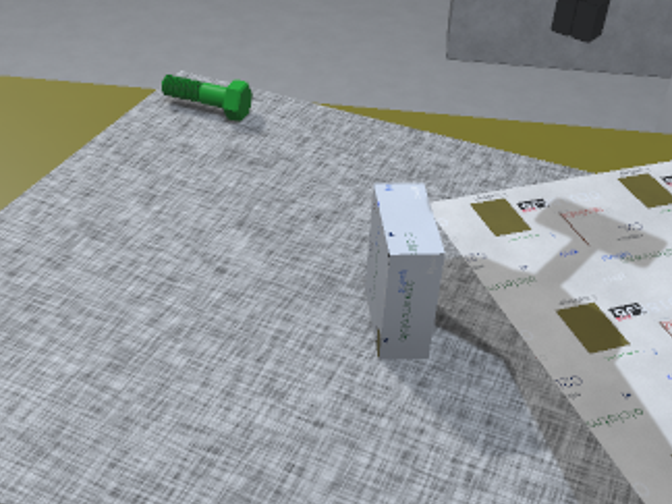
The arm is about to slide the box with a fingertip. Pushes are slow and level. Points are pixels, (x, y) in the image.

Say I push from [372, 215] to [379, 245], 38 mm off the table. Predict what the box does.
It slides, and turns counterclockwise by about 5° (seen from above).
